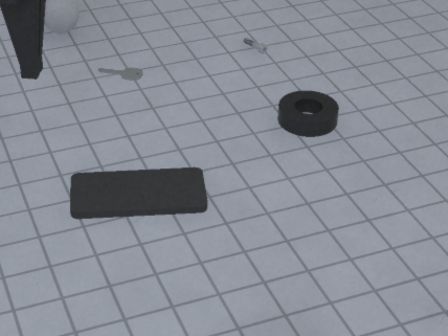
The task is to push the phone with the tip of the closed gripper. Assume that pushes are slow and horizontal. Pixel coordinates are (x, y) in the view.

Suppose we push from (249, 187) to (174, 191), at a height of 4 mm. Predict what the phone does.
It slides along with almost no turn.
